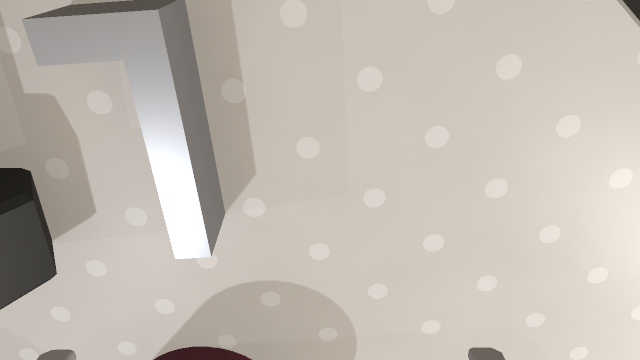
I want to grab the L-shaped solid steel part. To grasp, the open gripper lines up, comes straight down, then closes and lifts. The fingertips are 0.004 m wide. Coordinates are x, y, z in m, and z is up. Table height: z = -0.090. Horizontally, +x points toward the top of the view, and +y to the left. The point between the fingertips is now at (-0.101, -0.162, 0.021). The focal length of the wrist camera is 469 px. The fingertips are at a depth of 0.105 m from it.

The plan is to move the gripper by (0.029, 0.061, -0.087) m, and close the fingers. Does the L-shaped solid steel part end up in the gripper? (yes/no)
yes

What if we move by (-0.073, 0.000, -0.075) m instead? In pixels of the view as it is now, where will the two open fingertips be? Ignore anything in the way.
(193, 336) and (394, 335)
